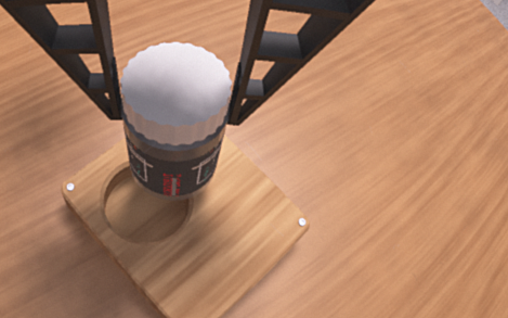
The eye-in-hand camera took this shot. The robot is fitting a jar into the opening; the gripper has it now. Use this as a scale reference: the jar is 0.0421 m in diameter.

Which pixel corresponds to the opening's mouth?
(146, 199)
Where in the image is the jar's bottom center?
(172, 162)
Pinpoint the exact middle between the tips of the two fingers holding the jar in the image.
(174, 118)
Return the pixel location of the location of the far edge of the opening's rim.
(152, 161)
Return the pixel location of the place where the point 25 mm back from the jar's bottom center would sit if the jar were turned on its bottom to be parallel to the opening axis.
(177, 136)
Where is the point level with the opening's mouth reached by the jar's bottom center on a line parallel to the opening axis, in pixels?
(170, 174)
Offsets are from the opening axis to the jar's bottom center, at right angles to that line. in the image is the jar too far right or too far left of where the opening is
too far right
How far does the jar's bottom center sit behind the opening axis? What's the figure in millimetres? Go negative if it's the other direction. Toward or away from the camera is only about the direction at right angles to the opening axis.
15.5
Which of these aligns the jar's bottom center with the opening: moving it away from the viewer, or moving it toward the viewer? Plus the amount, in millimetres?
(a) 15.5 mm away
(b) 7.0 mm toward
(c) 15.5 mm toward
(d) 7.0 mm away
c
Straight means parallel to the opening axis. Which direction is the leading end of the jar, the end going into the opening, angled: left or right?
right
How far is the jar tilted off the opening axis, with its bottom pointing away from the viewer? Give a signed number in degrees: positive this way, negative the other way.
-1
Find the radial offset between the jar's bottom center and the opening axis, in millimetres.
18.7 mm
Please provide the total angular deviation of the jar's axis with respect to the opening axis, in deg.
4 degrees
